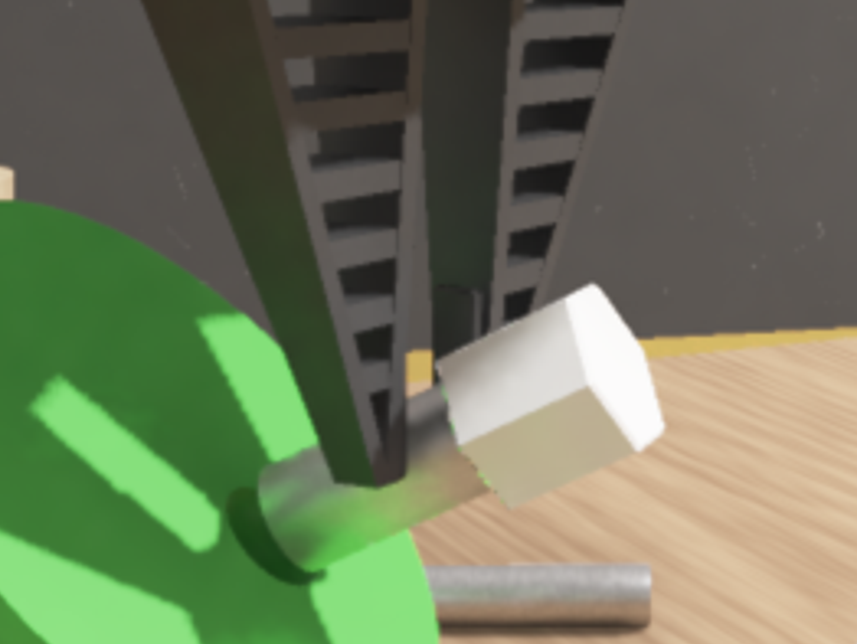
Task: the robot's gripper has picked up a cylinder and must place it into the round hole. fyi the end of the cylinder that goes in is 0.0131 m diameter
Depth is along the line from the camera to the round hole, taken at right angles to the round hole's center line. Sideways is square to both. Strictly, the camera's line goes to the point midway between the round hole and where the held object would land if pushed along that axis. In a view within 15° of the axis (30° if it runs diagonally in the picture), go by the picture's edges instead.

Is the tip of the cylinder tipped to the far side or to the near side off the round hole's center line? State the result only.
Near side

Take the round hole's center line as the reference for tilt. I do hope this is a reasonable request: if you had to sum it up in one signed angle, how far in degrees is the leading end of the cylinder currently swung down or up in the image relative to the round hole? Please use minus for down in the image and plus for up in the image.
+14°

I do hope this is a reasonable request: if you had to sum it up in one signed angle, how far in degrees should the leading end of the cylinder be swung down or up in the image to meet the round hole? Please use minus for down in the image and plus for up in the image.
-14°

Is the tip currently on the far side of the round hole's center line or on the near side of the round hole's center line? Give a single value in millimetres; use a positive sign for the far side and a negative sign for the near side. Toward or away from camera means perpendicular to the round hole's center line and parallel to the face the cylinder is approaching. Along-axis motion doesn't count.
+0.1
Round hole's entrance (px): [272, 536]
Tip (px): [293, 517]
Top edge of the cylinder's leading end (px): [265, 466]
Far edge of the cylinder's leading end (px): [312, 500]
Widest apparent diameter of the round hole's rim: 120 px
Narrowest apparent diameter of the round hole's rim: 61 px
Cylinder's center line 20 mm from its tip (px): [440, 449]
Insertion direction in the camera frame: [-0.72, 0.52, 0.47]
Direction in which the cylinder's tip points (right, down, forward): [-0.87, 0.34, 0.37]
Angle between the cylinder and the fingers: 62°
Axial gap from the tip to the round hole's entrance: 3.6 mm
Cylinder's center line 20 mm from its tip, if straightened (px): [411, 414]
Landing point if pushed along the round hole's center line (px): [272, 535]
